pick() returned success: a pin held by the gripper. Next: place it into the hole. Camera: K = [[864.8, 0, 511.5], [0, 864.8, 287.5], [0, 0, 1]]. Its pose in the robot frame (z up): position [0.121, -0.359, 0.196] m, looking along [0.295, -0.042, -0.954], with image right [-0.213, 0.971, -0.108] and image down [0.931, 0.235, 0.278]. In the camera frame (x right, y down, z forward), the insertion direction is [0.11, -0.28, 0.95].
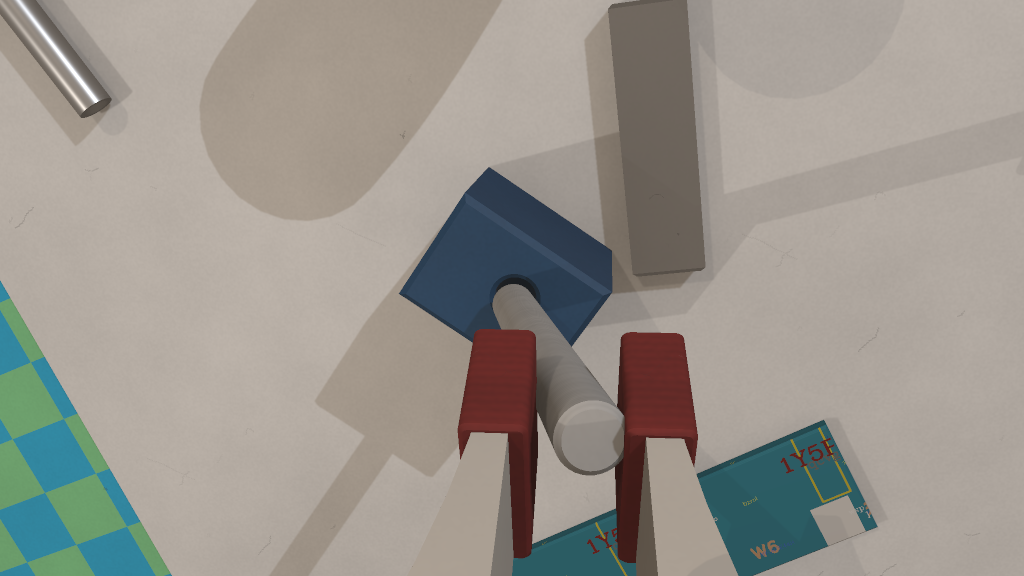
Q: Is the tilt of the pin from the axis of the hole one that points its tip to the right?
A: No

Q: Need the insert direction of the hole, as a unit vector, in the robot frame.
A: [0.00, 0.00, -1.00]

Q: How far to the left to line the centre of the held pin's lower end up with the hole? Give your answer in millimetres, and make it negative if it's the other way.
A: 0.0

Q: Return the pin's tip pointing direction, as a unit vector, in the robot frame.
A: [0.17, -0.17, -0.97]

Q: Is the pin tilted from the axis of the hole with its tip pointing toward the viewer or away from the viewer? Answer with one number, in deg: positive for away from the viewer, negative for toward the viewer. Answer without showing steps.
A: 11

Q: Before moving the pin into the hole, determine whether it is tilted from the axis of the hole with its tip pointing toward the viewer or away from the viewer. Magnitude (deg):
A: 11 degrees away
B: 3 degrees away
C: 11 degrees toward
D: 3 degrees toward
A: A
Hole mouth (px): [514, 298]
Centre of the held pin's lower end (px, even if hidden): [512, 303]
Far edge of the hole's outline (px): [508, 317]
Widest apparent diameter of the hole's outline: 42 px
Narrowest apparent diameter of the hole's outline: 40 px
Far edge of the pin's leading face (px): [507, 319]
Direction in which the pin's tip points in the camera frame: [-0.10, -0.15, 0.98]
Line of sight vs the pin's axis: 11 degrees
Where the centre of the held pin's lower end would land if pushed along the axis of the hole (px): [514, 298]
